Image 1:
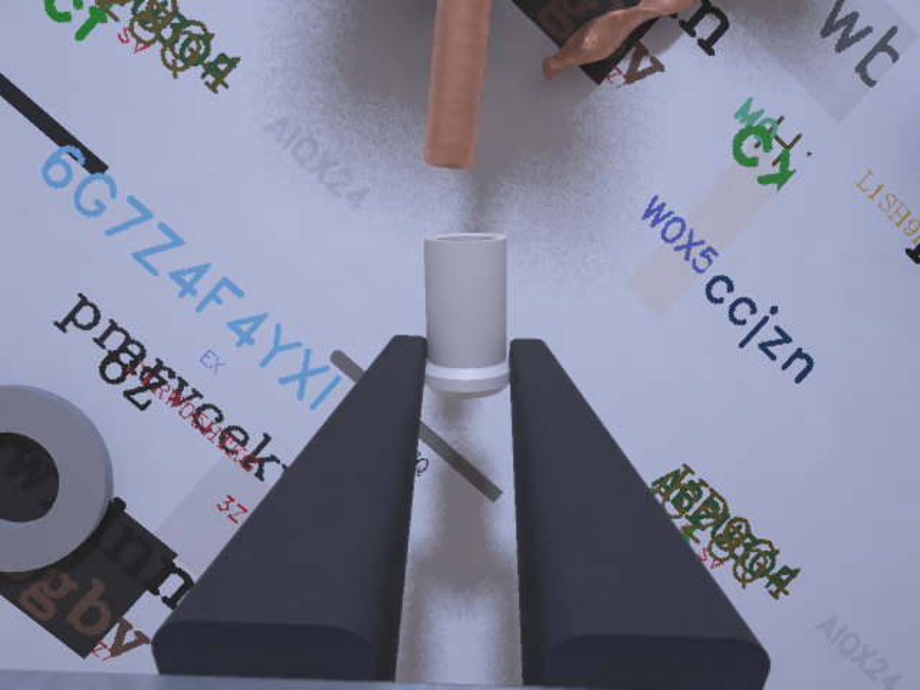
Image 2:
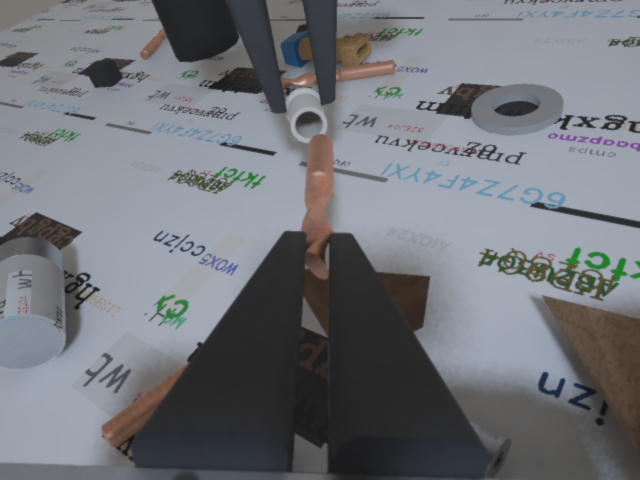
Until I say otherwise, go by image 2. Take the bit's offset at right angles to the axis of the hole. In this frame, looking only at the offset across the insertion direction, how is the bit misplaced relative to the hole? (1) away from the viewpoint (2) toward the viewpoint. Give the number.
1

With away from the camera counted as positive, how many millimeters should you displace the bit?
-4.9 mm

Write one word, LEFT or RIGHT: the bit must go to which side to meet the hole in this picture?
LEFT

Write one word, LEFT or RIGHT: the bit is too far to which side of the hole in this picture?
RIGHT

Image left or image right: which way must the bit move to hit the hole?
Image left

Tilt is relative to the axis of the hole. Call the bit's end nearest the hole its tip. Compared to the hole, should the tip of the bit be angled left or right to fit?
Left.

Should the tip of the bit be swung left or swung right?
It should be swung left.
